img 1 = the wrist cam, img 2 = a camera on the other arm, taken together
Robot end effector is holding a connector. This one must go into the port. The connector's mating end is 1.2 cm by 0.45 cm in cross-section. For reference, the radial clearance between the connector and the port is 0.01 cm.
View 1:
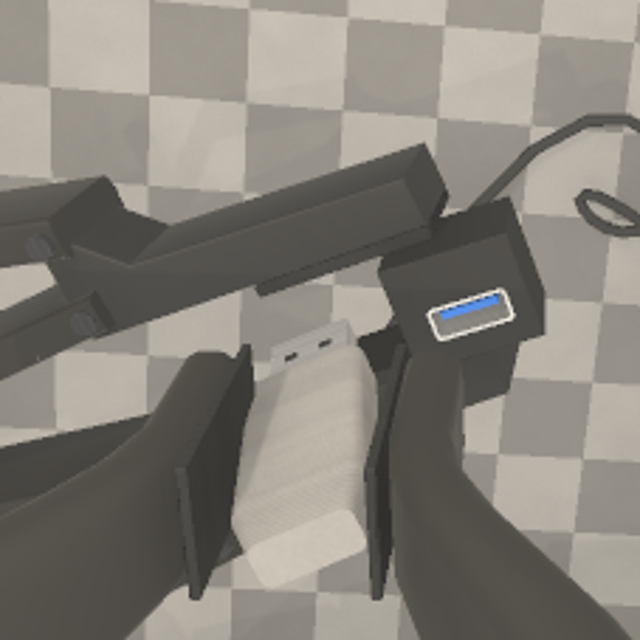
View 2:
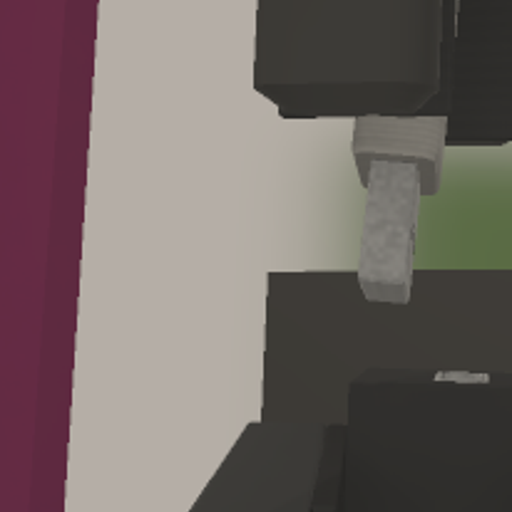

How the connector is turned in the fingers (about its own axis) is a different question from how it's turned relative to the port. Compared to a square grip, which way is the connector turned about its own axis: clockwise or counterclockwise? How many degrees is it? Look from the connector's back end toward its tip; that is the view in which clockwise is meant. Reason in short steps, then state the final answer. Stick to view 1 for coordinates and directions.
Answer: Across its tip, its midline runs from [277, 358] to [352, 328]
Square in the fingers, that would run from [274, 347] to [354, 339]
So it's rolled about 19° counterclockwise
=> counterclockwise, 19°
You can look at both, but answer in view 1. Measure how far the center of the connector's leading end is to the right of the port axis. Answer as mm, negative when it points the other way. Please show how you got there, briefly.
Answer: Tip at [315, 343], port at [470, 314]
Gap along the axis ≈ 9.5 mm
Pushed straight in, it lands at [327, 313]
Its miss has a component of 138.8 px left
Scale that way ≈ 6.22 px/mm
Offset = 138.8 / 6.22 = 22.3 mm
=> -22.3
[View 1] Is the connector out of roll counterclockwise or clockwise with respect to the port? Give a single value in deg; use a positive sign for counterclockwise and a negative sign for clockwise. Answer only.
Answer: 1
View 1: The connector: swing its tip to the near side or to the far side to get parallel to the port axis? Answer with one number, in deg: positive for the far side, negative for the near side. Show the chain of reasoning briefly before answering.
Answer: If it were straight, the connector would be seen about 32° from end-on
It's seen about 29° from end-on
Its back end leans 32 - 29 = 3° to the near side, so its tip points to the far side
=> -3
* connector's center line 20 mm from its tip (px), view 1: [312, 416]
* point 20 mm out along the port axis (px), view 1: [461, 381]
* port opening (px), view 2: [461, 377]
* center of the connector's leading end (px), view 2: [384, 292]
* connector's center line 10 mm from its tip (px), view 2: [394, 194]
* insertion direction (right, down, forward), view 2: [-0.04, 0.99, -0.10]
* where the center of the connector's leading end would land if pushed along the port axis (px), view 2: [380, 390]
